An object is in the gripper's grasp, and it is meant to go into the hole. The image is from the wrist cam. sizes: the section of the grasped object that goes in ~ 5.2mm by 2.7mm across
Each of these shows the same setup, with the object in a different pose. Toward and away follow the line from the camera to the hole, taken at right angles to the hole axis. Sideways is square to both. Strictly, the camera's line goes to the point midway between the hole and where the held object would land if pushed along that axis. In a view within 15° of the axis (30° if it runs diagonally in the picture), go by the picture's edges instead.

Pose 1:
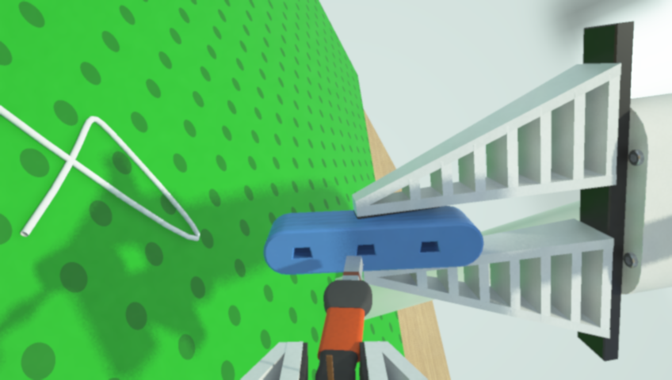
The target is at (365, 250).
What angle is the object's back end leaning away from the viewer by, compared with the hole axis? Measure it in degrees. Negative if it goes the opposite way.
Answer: 5
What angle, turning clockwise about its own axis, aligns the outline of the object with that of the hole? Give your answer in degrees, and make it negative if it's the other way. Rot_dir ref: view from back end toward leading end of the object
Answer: 0
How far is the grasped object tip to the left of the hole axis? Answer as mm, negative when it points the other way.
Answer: 3.8
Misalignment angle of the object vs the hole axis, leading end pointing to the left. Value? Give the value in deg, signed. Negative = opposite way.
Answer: -8

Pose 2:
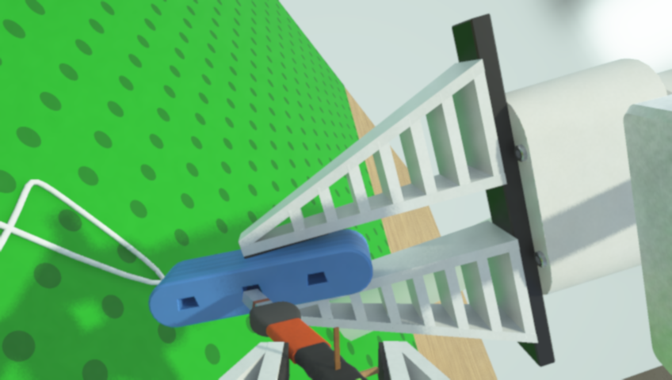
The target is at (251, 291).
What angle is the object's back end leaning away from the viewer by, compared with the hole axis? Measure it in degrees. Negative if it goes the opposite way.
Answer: -17
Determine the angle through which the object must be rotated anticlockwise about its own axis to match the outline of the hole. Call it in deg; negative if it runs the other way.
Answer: 11
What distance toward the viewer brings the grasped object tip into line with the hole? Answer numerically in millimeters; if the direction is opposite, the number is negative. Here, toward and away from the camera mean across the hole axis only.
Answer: 0.0
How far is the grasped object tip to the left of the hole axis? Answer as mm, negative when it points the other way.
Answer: 0.0
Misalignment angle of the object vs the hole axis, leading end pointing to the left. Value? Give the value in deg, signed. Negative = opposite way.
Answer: 24

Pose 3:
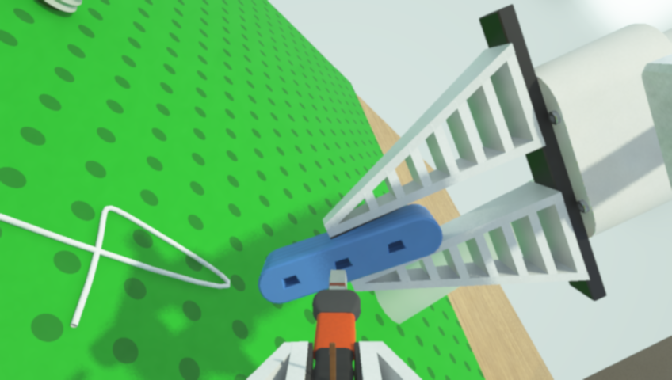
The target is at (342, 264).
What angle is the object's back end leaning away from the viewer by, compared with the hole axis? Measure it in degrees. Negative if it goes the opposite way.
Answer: 0
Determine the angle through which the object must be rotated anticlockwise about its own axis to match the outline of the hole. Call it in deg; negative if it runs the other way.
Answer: 19
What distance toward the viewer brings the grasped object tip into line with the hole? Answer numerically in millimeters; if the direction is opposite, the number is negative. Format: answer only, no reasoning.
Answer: -6.6
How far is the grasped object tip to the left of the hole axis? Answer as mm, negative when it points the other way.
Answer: 1.6
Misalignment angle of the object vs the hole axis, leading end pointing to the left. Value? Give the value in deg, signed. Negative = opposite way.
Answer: -2

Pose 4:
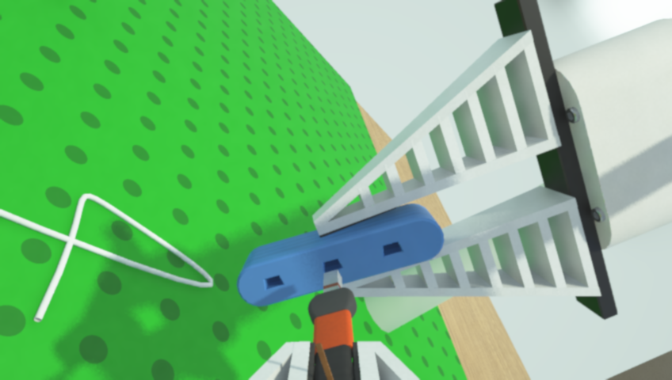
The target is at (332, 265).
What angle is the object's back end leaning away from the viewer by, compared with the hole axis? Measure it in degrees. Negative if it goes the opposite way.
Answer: 0
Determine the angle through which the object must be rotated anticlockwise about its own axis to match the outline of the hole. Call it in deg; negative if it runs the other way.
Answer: 0
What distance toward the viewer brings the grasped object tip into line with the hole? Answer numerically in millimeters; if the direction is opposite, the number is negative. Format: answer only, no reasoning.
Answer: -0.3
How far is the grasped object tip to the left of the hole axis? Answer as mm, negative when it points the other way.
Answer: 0.1
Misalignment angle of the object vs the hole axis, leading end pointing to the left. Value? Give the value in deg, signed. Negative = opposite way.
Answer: 0

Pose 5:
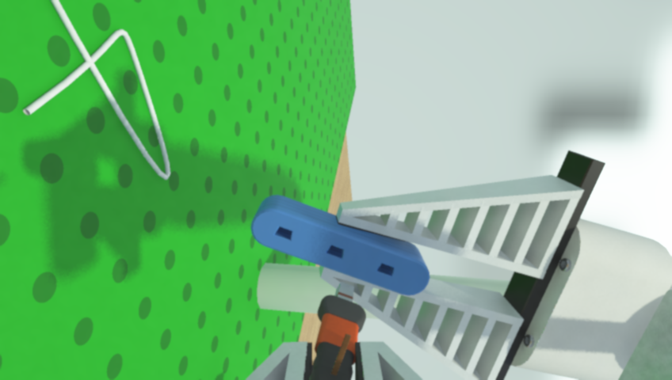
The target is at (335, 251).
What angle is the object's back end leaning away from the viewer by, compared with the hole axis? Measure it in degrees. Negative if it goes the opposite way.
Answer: -8
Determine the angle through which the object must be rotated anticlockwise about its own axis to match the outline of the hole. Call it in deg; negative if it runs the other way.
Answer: -2
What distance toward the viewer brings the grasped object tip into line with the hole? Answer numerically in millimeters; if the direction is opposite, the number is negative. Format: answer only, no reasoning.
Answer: 0.5
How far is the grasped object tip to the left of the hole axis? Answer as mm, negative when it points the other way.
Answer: -2.7
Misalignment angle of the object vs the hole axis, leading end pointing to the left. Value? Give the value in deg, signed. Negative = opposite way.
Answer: -5

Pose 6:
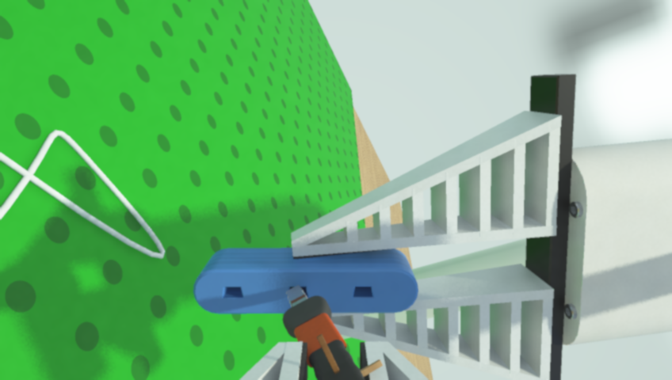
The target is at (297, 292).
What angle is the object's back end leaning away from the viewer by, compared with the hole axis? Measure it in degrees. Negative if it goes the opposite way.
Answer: -10
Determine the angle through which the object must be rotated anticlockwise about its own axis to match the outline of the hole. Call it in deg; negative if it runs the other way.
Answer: -23
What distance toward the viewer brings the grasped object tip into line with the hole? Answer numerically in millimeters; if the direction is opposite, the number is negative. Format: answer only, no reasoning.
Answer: -0.4
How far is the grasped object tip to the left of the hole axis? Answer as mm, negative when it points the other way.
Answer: 1.1
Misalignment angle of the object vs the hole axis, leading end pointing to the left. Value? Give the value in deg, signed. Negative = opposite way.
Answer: 13

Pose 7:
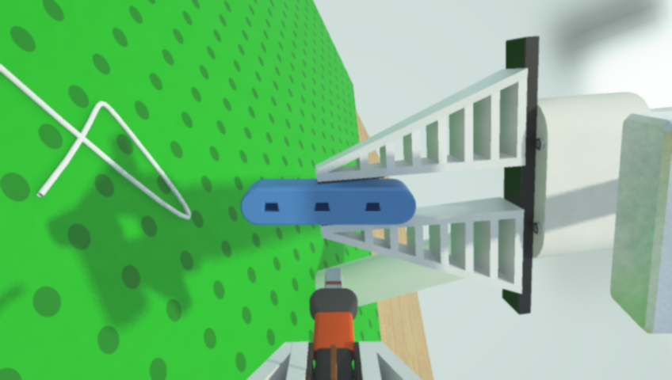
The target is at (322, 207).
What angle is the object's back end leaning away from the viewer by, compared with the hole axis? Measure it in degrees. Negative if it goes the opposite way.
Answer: 1
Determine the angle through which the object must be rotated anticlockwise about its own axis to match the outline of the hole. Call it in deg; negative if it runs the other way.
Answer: 0
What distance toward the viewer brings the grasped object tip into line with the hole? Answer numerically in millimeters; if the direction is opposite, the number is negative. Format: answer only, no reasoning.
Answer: 7.7
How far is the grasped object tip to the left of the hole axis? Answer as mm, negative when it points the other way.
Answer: -4.6
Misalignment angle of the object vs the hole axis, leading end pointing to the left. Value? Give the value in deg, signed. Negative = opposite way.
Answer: 0

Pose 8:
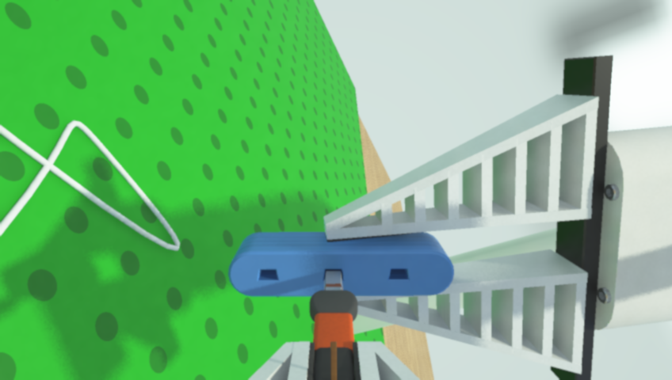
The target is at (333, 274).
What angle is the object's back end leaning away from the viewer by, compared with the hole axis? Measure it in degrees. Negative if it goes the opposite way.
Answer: 0
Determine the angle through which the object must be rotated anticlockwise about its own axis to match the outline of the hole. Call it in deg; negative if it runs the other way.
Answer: 0
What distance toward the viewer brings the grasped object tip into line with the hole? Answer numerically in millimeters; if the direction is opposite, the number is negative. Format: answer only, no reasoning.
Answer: 0.0
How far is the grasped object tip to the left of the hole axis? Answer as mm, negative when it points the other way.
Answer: 0.0
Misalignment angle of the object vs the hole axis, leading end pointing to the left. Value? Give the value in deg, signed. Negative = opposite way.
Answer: 0
